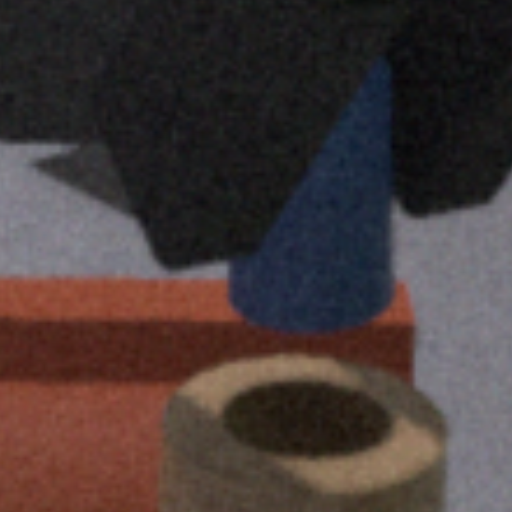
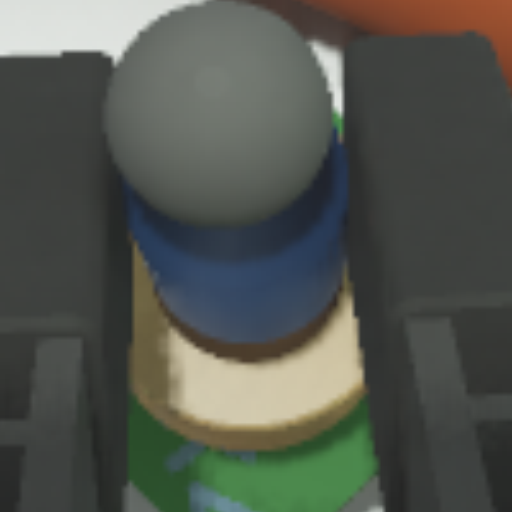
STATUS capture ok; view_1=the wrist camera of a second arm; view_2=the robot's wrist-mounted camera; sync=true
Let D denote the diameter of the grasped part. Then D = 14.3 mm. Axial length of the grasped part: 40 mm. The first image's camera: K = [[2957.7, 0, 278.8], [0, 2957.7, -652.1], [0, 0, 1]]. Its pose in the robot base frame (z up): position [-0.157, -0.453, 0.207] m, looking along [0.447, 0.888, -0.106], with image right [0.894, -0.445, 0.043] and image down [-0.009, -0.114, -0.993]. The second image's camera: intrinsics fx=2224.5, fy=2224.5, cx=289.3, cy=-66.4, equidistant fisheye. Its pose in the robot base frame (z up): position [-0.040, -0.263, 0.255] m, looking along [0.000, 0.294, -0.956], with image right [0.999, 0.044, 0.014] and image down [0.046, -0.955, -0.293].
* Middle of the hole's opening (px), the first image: [305, 418]
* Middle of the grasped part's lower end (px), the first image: [311, 301]
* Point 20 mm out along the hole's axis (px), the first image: [316, 194]
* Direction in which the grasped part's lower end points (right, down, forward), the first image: [0.02, 1.00, 0.07]
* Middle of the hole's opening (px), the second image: [248, 266]
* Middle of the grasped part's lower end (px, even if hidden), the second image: [247, 245]
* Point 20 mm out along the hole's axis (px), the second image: [246, 222]
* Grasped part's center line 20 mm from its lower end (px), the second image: [232, 175]
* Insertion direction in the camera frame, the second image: [-0.01, 0.29, 0.96]
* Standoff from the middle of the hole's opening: 10.5 mm
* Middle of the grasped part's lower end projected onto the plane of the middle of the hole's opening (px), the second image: [248, 267]
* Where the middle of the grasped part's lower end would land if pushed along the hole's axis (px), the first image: [306, 419]
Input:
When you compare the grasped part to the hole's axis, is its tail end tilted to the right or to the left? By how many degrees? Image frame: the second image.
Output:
2° left
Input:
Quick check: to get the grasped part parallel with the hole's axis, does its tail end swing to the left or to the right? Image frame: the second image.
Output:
Right
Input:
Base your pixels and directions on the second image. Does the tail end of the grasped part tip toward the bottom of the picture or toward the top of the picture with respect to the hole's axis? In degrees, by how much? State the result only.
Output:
4° up
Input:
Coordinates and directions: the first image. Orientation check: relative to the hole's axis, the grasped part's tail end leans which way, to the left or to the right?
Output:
Left
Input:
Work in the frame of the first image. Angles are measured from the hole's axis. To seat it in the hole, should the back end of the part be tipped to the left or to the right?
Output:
right
